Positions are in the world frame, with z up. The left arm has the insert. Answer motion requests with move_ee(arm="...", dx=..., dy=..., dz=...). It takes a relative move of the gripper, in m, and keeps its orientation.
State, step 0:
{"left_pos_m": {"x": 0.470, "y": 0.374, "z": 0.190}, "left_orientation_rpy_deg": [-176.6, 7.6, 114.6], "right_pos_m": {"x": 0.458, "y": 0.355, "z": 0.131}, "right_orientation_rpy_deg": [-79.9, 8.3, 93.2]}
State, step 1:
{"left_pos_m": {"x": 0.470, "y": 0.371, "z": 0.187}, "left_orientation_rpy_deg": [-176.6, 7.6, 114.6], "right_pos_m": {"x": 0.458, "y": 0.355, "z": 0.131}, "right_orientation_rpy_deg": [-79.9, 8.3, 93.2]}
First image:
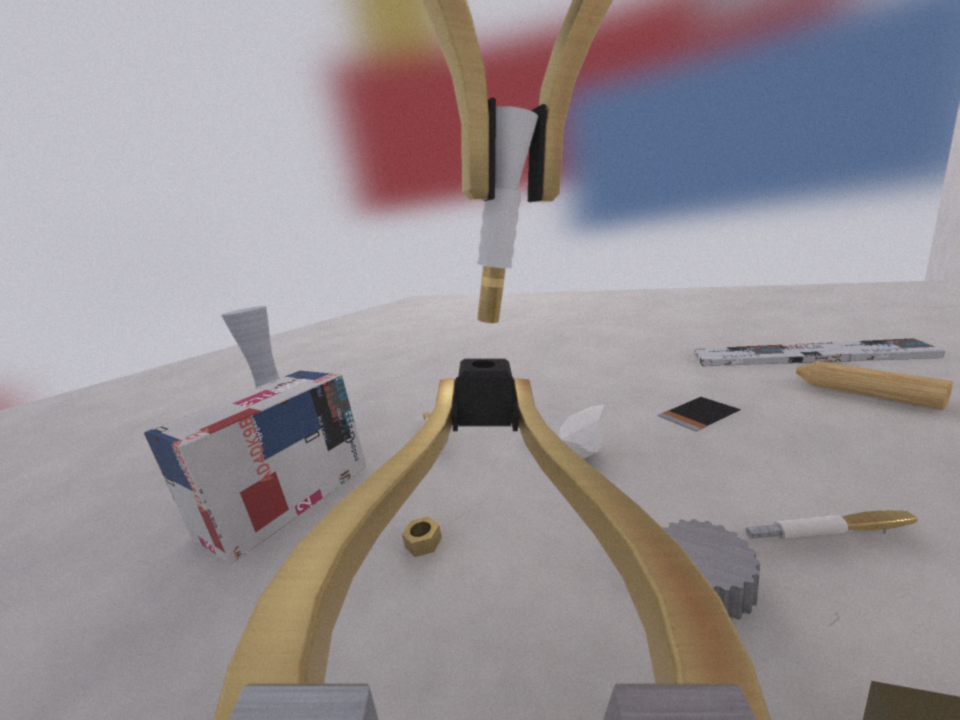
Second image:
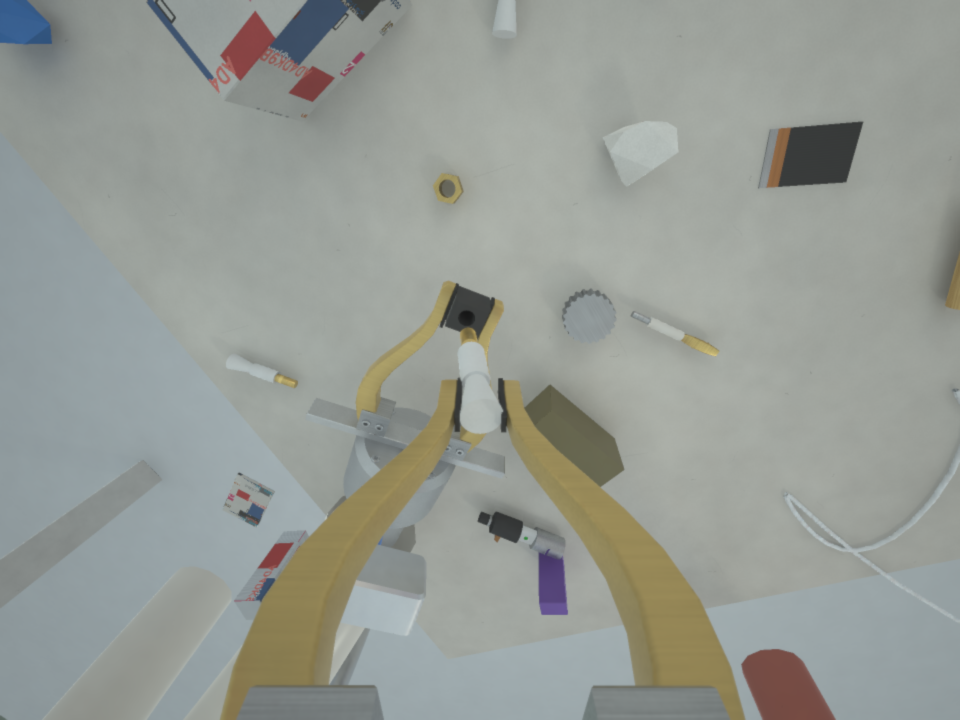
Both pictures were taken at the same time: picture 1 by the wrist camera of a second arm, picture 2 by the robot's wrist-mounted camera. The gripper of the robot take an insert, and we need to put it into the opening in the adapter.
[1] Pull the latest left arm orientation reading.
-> [-176.6, 7.6, 114.6]
